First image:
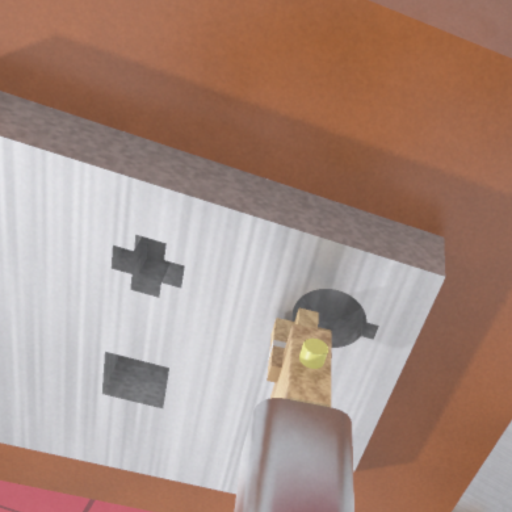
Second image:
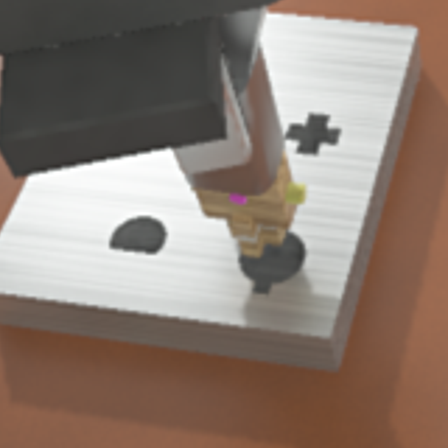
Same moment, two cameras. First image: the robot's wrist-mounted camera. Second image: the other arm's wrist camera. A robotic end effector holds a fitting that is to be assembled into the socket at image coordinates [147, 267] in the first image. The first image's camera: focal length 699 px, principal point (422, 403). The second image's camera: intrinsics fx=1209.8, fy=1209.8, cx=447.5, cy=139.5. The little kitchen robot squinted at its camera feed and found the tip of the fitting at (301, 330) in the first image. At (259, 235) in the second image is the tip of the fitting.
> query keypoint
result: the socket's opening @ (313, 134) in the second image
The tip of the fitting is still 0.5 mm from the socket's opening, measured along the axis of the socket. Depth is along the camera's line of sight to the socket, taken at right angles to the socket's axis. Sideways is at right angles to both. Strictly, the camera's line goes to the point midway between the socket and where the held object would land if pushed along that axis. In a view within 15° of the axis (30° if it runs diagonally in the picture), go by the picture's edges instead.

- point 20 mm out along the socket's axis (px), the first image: (105, 351)
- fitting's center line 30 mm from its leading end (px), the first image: (294, 468)
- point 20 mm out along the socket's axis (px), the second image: (298, 62)
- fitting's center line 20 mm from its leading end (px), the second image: (240, 174)
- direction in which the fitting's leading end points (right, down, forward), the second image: [0.03, 0.57, 0.82]
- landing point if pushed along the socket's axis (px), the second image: (259, 236)
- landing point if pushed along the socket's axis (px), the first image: (302, 328)
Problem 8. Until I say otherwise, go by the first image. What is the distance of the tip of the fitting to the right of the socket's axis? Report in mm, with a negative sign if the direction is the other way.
25.3
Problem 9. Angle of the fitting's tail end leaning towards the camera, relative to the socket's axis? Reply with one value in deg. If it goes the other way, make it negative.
3
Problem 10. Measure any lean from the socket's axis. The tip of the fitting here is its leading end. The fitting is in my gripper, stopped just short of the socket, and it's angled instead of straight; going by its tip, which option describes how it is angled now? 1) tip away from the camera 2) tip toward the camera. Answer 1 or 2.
1
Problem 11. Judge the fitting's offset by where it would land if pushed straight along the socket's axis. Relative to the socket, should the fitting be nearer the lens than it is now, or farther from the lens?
Nearer
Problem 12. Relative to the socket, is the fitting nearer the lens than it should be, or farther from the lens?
Farther
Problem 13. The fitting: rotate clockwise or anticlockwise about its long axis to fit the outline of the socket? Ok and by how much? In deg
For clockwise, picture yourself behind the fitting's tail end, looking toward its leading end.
0°
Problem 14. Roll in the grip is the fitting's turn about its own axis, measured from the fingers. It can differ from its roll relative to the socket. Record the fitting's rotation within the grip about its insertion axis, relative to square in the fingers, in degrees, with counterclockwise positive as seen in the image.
-21°
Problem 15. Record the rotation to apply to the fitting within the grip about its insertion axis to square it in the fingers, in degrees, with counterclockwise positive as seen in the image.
+21°
